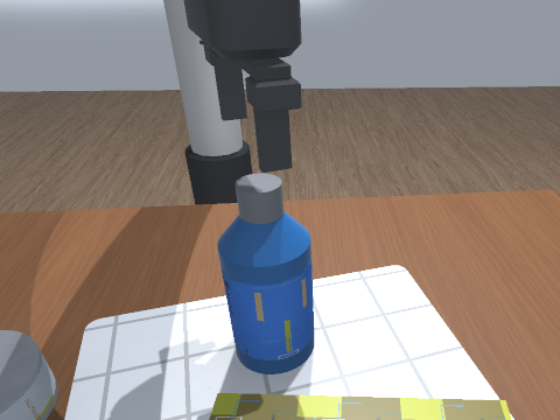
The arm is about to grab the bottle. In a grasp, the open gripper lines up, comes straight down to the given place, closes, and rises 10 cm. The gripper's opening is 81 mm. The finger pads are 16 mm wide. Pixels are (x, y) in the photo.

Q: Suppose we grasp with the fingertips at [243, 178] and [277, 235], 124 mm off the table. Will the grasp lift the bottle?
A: Yes
